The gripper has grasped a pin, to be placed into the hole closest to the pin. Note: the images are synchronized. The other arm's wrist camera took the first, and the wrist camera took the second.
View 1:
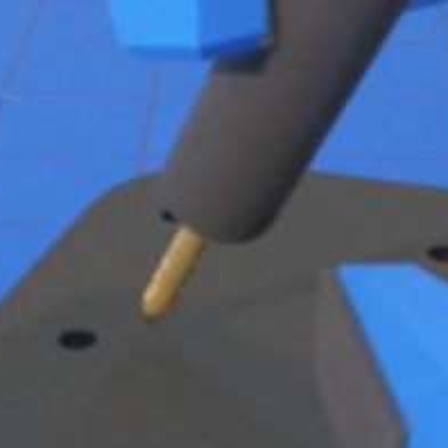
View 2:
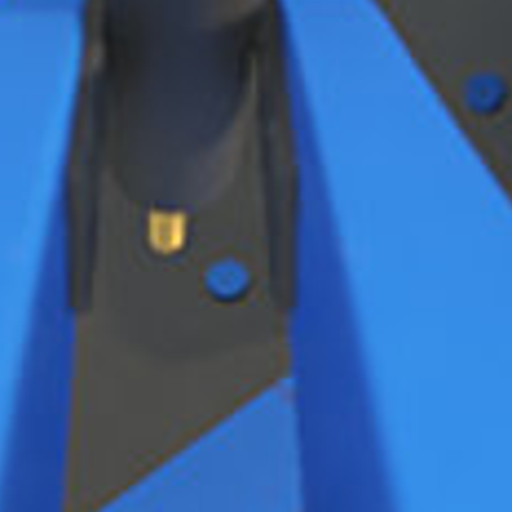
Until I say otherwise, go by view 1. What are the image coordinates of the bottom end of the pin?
(145, 325)

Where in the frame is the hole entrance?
(77, 339)

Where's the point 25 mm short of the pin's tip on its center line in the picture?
(219, 191)

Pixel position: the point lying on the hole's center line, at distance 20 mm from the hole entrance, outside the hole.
(71, 164)

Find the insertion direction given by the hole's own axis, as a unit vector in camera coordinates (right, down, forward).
[0.04, 0.88, 0.47]

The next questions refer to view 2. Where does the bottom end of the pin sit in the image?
(164, 251)

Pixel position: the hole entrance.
(227, 281)

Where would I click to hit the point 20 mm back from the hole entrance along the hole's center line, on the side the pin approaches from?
(235, 338)

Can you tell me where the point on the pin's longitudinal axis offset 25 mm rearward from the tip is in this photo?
(172, 152)

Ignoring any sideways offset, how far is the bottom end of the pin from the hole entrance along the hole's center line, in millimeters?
1.3 mm

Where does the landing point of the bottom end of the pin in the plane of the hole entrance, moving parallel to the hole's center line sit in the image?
(164, 248)

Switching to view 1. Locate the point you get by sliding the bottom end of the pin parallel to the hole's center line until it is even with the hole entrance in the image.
(145, 336)

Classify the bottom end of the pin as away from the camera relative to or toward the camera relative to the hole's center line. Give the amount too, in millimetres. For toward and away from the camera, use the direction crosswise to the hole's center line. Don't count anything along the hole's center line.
0.4 mm away

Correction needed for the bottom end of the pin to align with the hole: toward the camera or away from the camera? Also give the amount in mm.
0.4 mm toward

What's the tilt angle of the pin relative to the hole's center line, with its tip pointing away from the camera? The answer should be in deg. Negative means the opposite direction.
+30

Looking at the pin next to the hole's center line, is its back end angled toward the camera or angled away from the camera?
toward

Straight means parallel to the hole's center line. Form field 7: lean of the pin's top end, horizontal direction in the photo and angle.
Right, 15°
